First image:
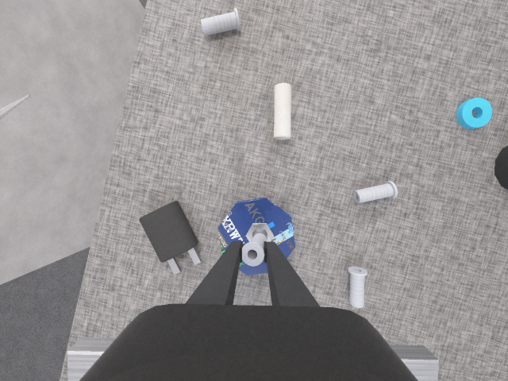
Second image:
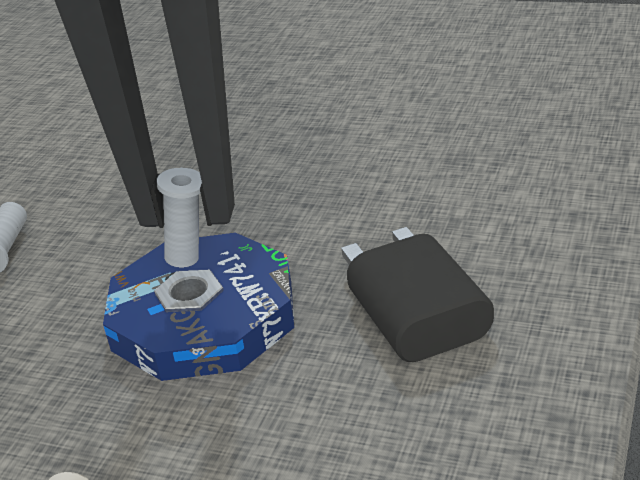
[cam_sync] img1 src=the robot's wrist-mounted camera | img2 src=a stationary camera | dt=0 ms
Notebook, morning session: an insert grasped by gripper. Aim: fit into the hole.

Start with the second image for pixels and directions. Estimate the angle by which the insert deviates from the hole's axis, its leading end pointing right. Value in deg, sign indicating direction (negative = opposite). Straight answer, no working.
-10

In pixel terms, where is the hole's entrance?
(188, 288)

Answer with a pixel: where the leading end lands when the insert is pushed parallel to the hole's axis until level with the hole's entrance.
(188, 288)

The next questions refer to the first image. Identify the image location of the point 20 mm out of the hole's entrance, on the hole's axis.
(260, 242)

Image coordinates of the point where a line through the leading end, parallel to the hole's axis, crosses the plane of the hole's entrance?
(259, 235)

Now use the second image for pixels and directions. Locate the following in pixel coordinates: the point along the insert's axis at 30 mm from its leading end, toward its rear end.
(181, 189)

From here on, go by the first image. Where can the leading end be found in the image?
(259, 240)

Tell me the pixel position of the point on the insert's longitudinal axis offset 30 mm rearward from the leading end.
(253, 252)

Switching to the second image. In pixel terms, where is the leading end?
(181, 257)

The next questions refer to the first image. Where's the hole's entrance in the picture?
(259, 235)

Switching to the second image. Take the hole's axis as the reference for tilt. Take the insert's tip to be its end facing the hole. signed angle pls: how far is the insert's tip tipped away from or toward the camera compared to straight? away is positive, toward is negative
+3°

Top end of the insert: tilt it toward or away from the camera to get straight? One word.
away

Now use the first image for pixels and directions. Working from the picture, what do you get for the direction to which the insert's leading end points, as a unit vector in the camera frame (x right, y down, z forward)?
[0.19, -0.04, 0.98]

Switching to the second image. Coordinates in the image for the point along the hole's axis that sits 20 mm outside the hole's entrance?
(178, 245)
